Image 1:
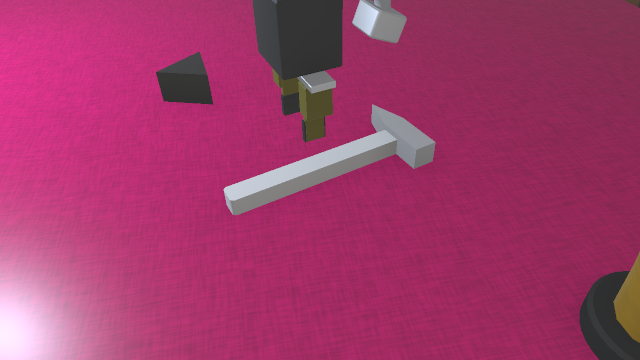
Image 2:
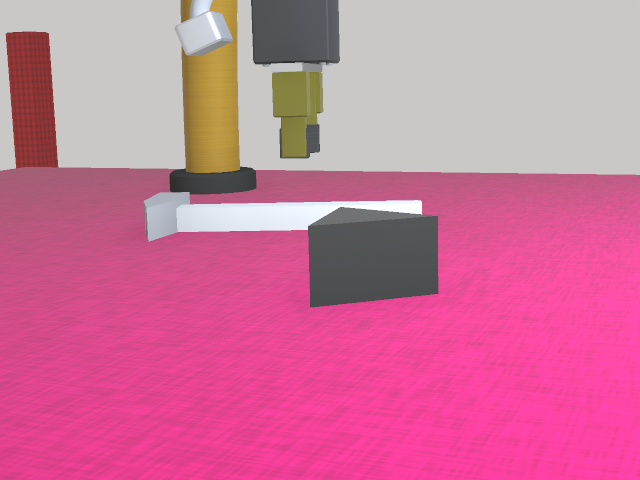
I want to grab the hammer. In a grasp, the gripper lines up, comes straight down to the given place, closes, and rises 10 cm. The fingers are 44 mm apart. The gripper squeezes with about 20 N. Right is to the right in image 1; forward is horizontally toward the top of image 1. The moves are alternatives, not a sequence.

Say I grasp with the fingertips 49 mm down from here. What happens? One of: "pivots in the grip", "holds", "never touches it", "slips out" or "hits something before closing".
hits something before closing

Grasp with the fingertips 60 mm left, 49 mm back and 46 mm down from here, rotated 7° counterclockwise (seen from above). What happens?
It swings in the fingers, since they grip too far from its center of mass.

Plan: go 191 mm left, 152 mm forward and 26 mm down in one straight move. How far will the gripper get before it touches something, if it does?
About 180 mm
